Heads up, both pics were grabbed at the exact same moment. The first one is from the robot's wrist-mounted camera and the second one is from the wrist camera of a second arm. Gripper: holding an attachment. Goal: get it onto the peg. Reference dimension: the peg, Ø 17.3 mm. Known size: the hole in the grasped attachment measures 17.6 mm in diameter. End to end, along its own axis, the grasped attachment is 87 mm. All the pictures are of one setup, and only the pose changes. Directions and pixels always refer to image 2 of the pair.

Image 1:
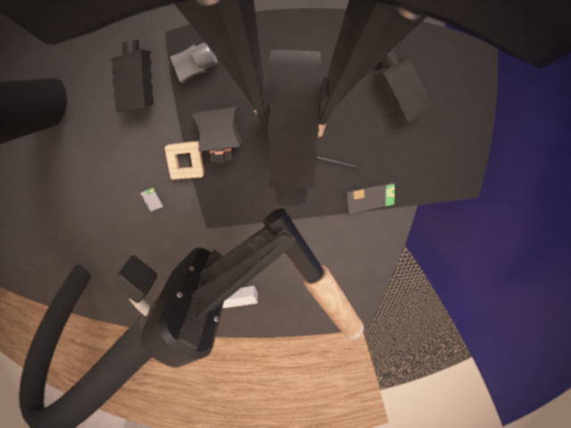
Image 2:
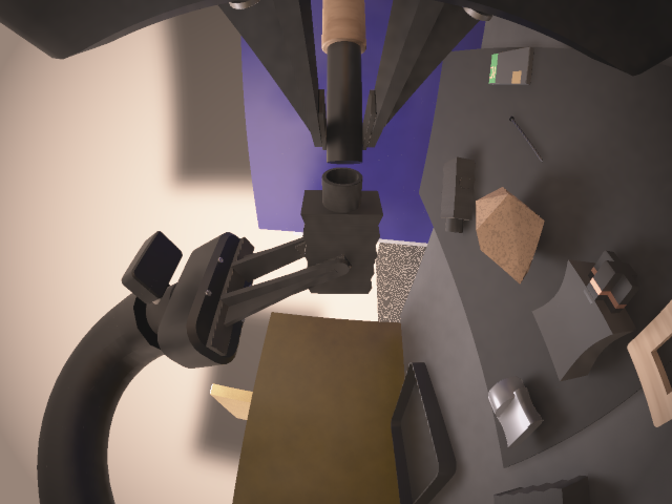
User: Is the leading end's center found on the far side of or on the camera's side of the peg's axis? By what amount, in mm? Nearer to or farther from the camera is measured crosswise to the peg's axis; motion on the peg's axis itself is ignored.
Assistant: 16 mm to the far side

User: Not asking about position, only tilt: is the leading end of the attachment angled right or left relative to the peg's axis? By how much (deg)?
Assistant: 1.2° right

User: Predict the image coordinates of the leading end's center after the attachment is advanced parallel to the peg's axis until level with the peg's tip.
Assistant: (342, 165)

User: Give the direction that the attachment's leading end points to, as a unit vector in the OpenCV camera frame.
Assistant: [0.01, -0.72, -0.69]

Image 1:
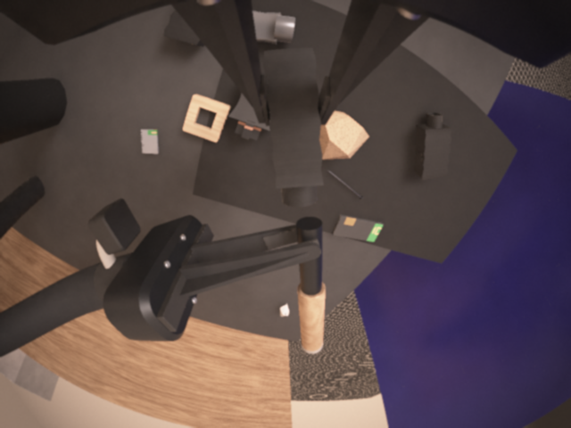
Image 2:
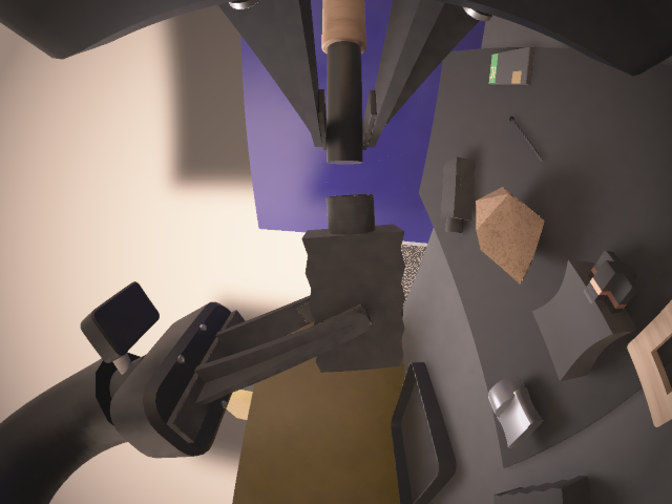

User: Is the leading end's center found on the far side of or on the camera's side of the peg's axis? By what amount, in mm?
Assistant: 5 mm to the camera's side

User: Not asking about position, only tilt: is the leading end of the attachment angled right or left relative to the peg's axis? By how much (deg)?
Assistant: 4.2° left

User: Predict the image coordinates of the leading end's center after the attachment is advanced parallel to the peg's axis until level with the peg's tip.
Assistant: (349, 161)

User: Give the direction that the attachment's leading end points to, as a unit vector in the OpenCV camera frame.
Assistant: [-0.07, -0.97, -0.22]

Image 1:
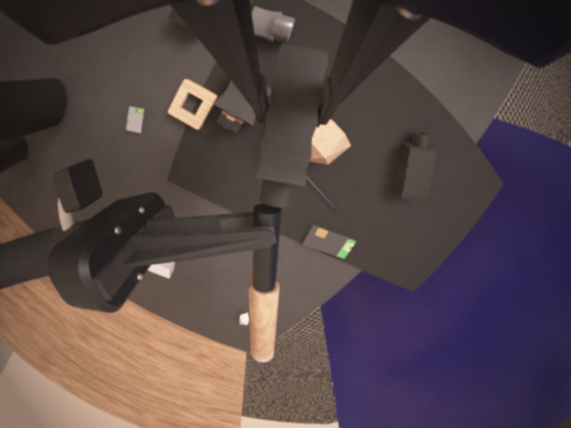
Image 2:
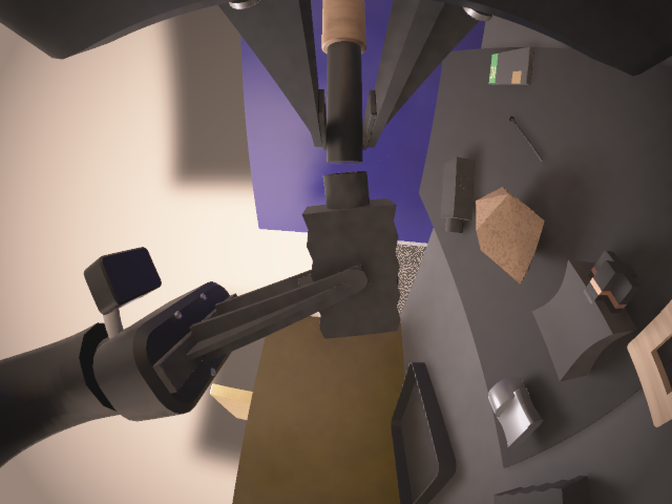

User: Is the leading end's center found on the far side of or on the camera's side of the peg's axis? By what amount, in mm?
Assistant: 5 mm to the far side

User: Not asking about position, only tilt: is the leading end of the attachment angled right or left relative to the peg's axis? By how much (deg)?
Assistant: 6.1° left

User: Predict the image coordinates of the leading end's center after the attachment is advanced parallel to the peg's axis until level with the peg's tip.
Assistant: (344, 163)

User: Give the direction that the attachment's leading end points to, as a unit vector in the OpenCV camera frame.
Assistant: [-0.11, -0.95, -0.31]

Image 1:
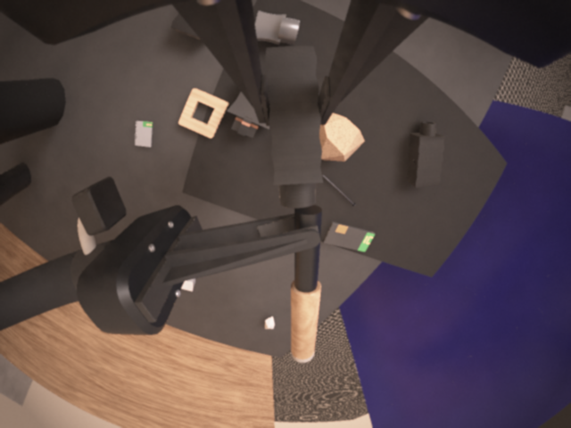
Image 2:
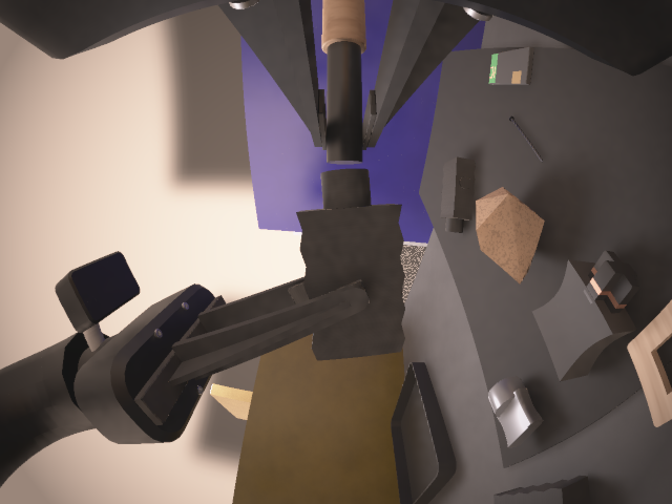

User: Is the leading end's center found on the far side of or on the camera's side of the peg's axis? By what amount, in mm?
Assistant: 6 mm to the camera's side

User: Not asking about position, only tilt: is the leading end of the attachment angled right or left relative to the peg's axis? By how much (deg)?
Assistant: 4.7° left

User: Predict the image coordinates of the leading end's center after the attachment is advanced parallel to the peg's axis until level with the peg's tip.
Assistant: (344, 161)

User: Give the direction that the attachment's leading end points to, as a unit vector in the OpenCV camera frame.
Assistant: [-0.08, -0.98, -0.18]

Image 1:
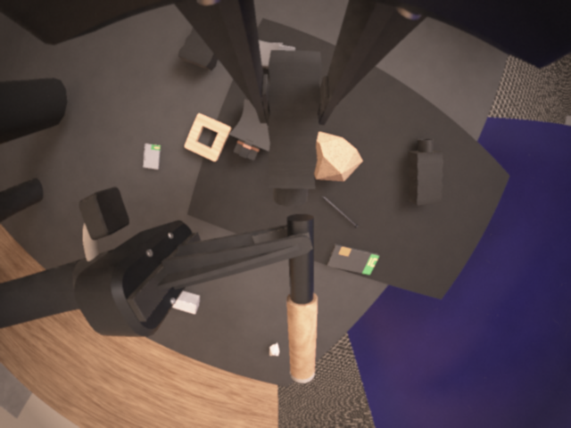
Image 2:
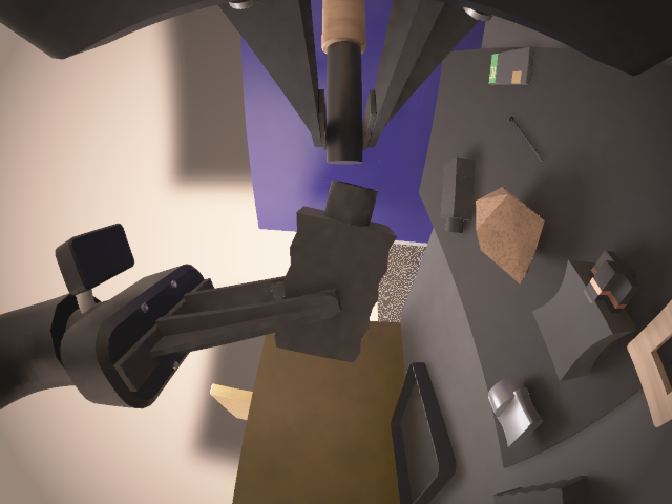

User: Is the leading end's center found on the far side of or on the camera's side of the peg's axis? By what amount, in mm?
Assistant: 6 mm to the camera's side

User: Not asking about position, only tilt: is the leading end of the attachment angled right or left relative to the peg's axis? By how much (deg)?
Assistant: 13.2° right

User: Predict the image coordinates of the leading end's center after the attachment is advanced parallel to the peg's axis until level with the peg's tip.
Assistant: (355, 161)

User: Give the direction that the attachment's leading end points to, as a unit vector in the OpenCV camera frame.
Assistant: [0.23, -0.93, -0.27]
